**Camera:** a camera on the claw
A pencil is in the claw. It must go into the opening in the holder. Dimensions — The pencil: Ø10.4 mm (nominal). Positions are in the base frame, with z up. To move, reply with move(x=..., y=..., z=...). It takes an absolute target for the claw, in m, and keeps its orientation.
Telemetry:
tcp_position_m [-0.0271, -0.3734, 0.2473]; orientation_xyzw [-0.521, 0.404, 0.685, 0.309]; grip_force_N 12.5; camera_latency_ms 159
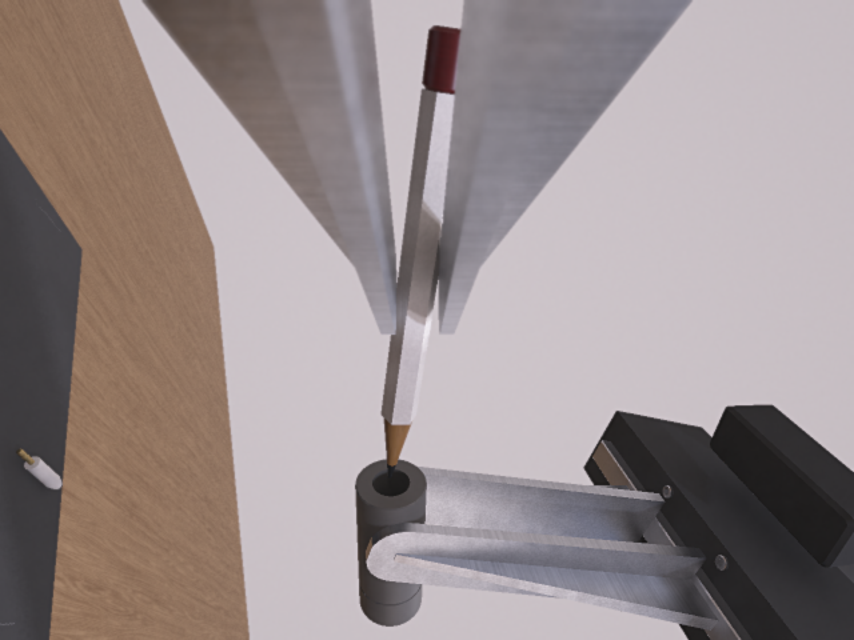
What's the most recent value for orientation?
[-0.521, 0.404, 0.685, 0.309]
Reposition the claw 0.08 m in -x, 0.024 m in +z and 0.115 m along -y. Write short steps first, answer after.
Now at [-0.0271, -0.3734, 0.2473]
Move by [-0.0800, -0.1150, 0.0240]
x: -0.0271 - 0.0800 = -0.1071
y: -0.3734 - 0.1150 = -0.4884
z: 0.2473 + 0.0240 = 0.2713
Answer: move(x=-0.1071, y=-0.4884, z=0.2713)
